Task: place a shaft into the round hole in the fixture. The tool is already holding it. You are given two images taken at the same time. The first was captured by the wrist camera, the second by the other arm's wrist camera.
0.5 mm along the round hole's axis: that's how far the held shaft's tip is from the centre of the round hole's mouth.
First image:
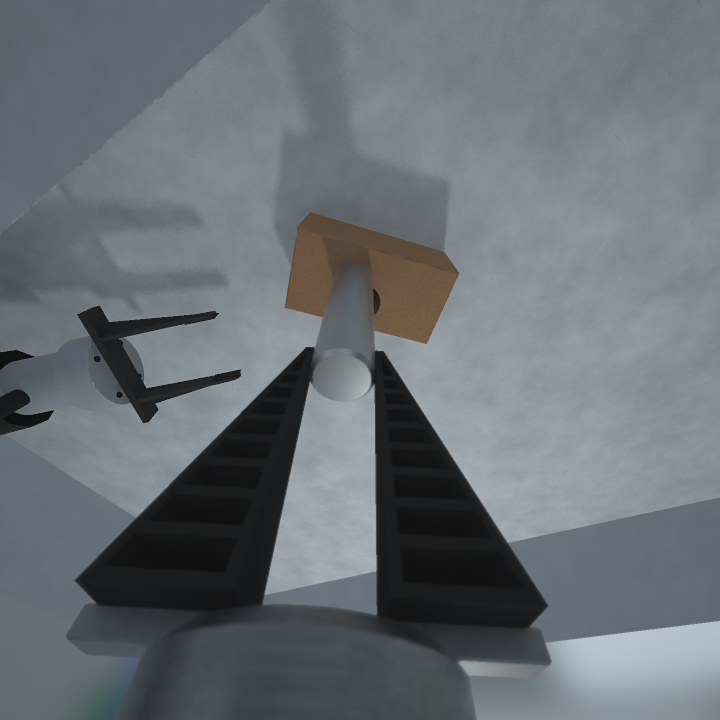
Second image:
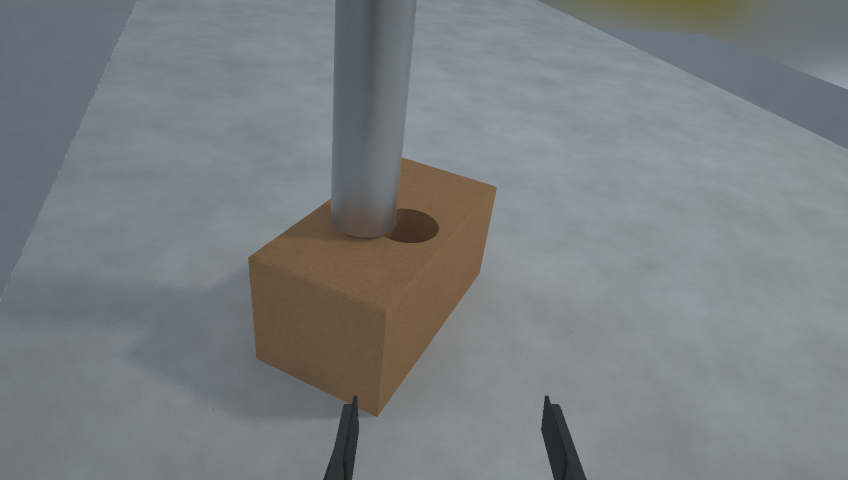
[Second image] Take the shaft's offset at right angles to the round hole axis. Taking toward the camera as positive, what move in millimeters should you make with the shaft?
-2 mm
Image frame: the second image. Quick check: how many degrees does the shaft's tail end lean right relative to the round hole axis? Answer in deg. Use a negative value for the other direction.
0
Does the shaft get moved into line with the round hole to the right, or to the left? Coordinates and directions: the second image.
right
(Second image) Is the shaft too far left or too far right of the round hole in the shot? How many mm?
Left, 21 mm
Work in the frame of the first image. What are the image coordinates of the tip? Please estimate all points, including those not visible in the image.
[353, 279]
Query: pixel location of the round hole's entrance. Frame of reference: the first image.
[361, 302]
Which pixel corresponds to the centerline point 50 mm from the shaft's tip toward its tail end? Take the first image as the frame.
[350, 306]
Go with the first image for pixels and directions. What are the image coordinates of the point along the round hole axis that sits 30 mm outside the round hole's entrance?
[360, 319]
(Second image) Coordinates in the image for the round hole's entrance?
[406, 225]
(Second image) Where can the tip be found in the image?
[363, 223]
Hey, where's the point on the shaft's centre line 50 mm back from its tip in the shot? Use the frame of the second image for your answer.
[369, 122]
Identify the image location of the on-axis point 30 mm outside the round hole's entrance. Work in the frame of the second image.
[412, 168]
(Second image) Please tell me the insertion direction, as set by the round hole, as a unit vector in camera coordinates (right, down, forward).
[-0.11, 0.83, 0.55]
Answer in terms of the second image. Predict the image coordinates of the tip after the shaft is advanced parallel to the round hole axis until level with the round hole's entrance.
[363, 224]
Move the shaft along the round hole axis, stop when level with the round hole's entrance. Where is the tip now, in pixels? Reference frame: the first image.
[353, 279]
